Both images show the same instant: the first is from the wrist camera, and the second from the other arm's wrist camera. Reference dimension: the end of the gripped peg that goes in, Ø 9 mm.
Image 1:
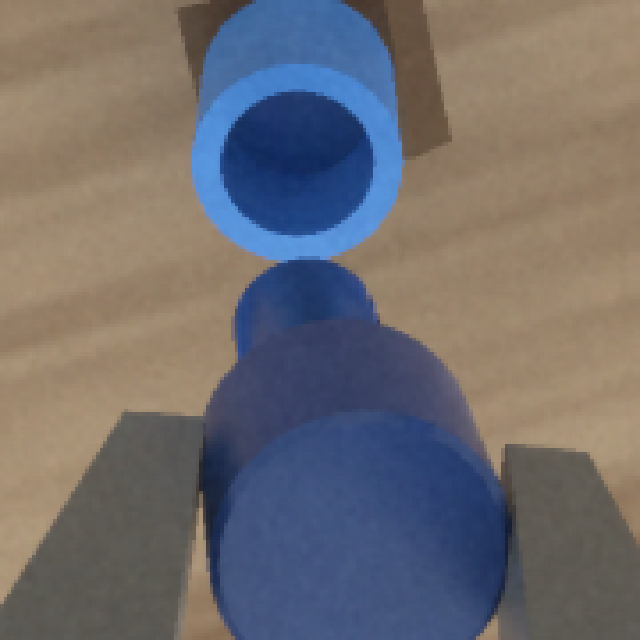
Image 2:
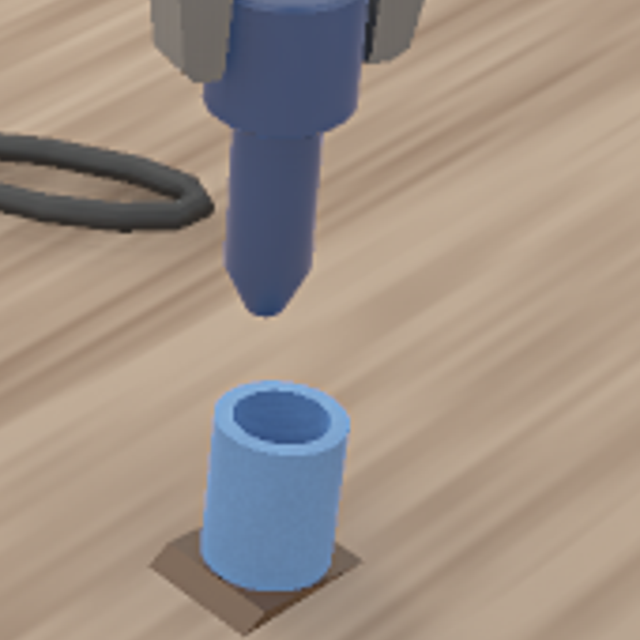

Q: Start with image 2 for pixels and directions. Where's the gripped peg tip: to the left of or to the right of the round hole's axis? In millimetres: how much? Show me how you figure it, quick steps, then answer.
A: Leading end at (264, 305), round hole at (281, 417)
Gap along the axis ≈ 10.8 mm
Pushed straight in, it lands at (254, 392)
Its miss has a component of 29.7 px to the left
Scale that way ≈ 9.53 px/mm
Offset = 29.7 / 9.53 = 3.1 mm
Final answer: 3.1 mm left
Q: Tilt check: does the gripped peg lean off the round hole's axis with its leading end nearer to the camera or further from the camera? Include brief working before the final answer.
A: Leading end at (264, 305)
30 mm back along its center line: (283, 51)
If it were straight, that would be at (294, 39)
The difference has a component of 12.2 px nearer to the camera
At about 4.15 px/mm, that's 12.2 / 4.15 = 2.9 mm
Its back end leans asin(2.9 / 30) = 6° that way, so its leading end points further from the camera
Final answer: further
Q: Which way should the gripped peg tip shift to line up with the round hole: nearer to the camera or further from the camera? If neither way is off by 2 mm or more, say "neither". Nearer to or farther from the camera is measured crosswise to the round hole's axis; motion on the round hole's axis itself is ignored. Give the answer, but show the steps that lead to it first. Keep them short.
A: Image 2: leading end at (264, 305), round hole at (281, 417)
Image 1: leading end at (298, 298), round hole at (297, 164)
Let g be the gap along the axis, d the offset away from image 2's camera, and s the offset to the right in image 2
s ≈ -3.1 mm
In image 2 it looks 11.4 mm out along the axis: 0.84 g + 0.54 d = 11.4
In image 1 it looks 0.1 mm across the axis (right is positive): -0.59 d - 0.81 s = 0.1
Solving: g = 10.9 mm, d = 4.1 mm
Final answer: nearer
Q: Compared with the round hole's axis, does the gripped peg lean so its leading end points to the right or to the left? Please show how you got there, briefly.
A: Leading end at (264, 305)
30 mm back along its center line: (283, 51)
If it were straight, that would be at (294, 39)
The difference has a component of 9.5 px to the left
At about 10.44 px/mm, that's 9.5 / 10.44 = 0.9 mm
Its back end leans asin(0.9 / 30) = 2° that way, so its leading end points to the right
Final answer: right
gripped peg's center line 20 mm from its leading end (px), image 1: (327, 415)
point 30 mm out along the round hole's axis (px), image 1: (297, 345)
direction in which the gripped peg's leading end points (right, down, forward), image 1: [-0.14, -0.23, 0.96]
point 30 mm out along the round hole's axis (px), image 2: (312, 161)
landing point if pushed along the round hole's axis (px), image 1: (298, 236)
